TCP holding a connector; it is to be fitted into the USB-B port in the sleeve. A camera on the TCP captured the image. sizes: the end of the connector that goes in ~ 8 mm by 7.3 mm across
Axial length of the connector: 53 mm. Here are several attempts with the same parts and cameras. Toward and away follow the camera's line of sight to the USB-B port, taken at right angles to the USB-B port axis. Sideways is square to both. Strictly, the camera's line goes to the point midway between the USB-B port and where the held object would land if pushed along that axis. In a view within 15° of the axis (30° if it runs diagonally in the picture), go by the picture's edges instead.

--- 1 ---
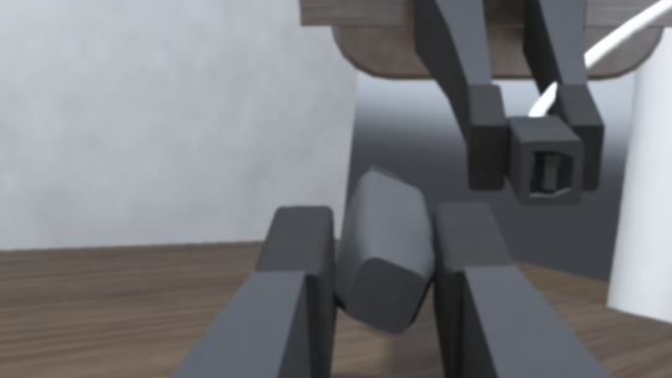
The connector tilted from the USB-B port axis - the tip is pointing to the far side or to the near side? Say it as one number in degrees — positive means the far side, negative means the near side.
3
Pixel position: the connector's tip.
[382, 194]

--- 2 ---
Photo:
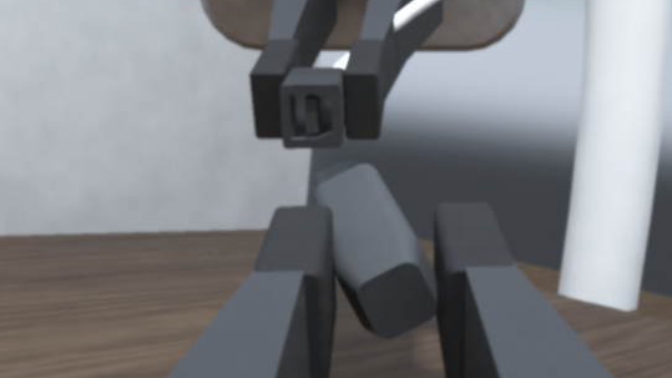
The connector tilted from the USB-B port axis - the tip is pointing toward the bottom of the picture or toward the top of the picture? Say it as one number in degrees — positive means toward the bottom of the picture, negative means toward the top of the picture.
0
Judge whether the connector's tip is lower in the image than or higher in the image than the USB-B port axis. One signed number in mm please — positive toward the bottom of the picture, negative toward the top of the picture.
6.4
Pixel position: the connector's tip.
[346, 184]

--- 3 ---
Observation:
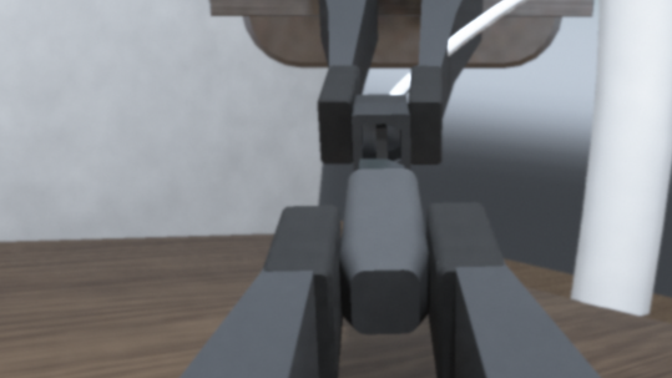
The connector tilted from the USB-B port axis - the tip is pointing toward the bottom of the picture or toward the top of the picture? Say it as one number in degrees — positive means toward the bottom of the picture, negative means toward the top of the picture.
0
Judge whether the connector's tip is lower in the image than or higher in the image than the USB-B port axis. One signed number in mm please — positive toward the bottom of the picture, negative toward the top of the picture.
0.0
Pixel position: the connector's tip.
[382, 182]

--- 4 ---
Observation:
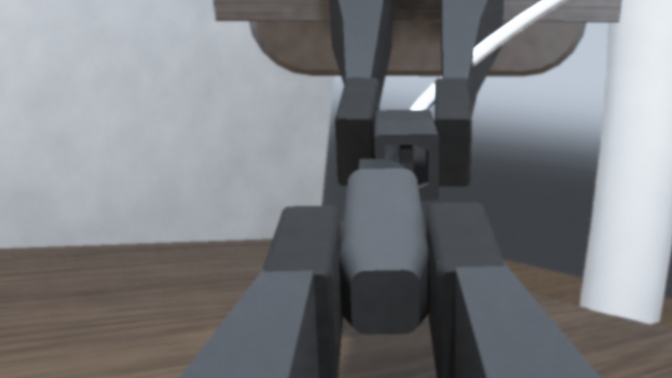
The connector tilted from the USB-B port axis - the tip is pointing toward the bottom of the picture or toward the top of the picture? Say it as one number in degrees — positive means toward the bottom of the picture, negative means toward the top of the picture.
0
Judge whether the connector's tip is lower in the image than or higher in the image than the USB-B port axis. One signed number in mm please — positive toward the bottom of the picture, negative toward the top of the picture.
-0.1
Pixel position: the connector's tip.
[382, 182]

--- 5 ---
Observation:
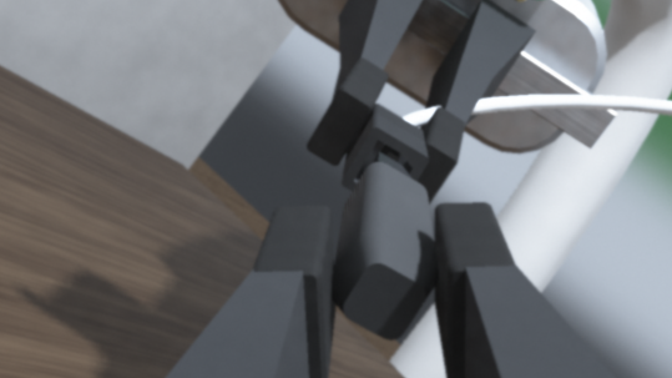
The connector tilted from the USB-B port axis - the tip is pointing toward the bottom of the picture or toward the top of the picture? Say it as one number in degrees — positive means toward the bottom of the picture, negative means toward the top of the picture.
0
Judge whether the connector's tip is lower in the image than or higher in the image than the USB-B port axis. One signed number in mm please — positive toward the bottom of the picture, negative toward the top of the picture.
0.0
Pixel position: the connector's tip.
[385, 182]

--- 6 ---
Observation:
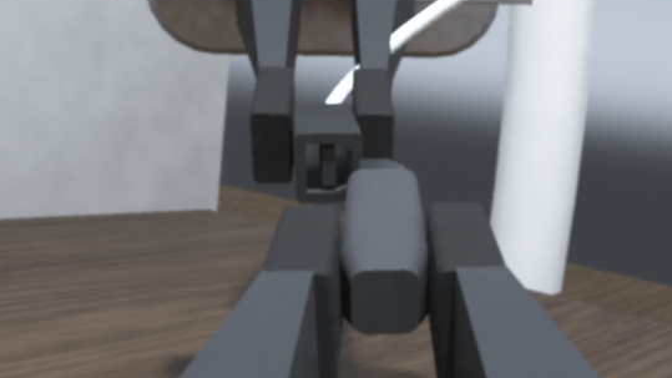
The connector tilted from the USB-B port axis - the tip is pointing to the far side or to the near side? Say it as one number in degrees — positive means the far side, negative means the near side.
4
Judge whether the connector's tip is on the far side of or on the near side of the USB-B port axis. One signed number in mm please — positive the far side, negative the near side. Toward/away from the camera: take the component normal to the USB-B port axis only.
3.5
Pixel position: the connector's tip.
[382, 182]
